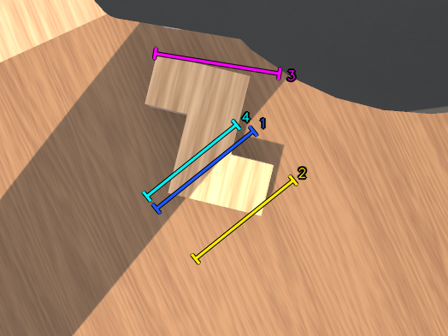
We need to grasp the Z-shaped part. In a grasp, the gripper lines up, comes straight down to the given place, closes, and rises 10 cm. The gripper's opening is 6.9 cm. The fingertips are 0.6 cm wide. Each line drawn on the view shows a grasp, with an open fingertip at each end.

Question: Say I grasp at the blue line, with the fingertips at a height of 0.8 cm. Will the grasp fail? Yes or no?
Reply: No
